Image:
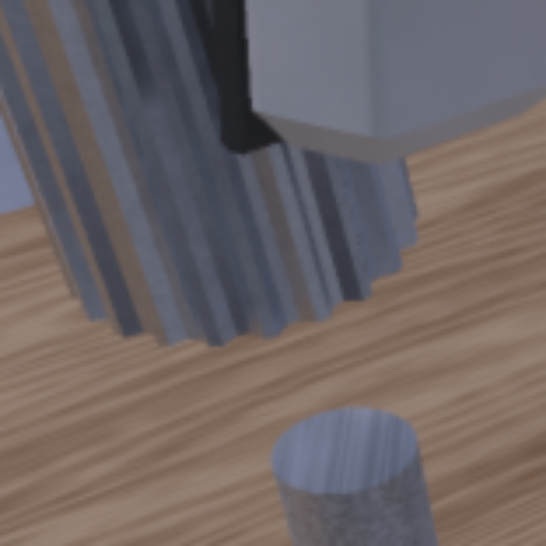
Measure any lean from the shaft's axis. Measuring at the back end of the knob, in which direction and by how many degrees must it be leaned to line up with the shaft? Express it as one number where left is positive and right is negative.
-2.9°
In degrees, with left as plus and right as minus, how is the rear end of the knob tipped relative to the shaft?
+2.9°
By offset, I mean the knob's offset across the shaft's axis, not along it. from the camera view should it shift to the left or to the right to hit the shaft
to the right
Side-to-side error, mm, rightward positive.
-3 mm
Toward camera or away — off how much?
2 mm away from the camera.
